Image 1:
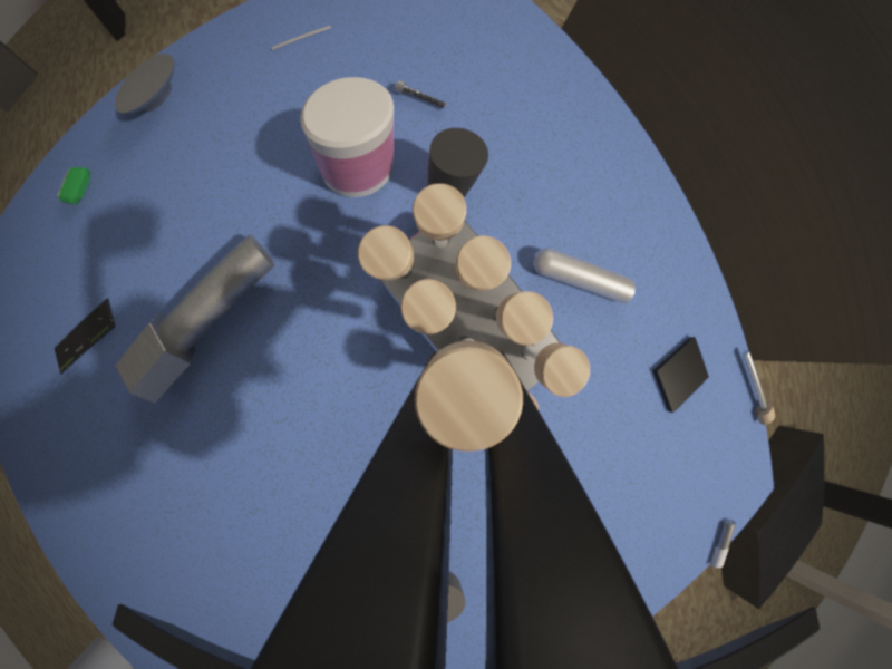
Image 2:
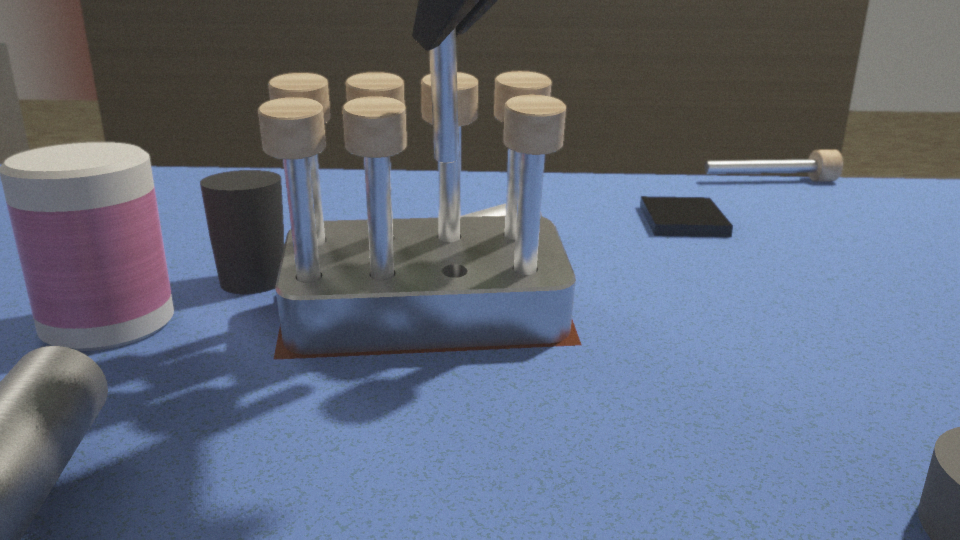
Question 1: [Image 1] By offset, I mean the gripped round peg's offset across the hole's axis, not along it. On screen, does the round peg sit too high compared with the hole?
Yes

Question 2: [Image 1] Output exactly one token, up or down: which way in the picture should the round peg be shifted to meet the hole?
down

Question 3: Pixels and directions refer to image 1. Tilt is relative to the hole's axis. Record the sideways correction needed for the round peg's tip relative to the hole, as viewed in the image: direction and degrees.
Left, 4°

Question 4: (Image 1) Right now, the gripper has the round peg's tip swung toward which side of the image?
Right
